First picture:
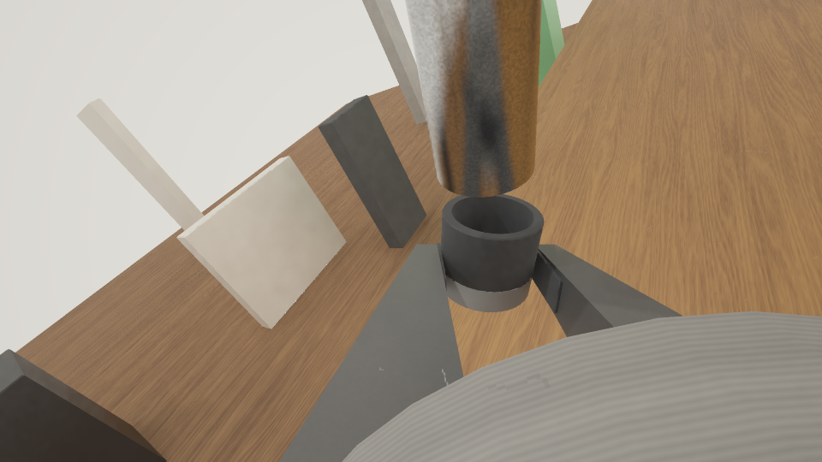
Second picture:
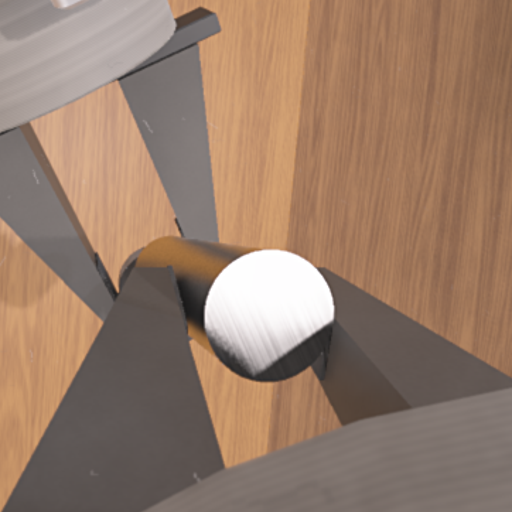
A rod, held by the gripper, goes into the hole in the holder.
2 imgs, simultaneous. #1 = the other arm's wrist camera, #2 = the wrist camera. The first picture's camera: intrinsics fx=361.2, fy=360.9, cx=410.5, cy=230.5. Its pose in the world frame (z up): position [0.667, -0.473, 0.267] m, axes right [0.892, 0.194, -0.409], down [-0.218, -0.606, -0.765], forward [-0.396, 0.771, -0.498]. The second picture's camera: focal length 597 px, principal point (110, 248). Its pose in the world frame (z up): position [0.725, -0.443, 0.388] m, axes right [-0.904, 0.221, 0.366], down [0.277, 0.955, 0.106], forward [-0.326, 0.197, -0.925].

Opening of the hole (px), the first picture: (492, 212)
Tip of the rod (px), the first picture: (484, 166)
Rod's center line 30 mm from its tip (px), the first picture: (473, 21)
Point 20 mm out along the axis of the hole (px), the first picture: (500, 150)
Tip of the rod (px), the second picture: (170, 272)
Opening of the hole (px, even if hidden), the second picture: (164, 310)
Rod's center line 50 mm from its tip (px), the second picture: (217, 293)
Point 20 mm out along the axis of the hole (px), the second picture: (170, 336)
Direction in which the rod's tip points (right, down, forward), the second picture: [-0.10, -0.05, 0.99]
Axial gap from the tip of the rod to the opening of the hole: 23.5 mm
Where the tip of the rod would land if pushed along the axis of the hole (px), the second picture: (163, 247)
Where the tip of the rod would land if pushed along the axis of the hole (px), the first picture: (474, 251)
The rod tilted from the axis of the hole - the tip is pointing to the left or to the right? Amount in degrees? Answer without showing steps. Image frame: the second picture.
Left, 9°
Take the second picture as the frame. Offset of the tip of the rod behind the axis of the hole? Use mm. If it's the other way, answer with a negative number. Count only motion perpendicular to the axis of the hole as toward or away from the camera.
-22.8
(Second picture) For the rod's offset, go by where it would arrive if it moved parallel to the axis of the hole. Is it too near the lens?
Yes
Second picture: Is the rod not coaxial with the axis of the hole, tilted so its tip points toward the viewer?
No
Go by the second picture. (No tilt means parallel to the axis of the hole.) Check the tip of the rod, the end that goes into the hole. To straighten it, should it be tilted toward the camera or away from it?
Toward the camera
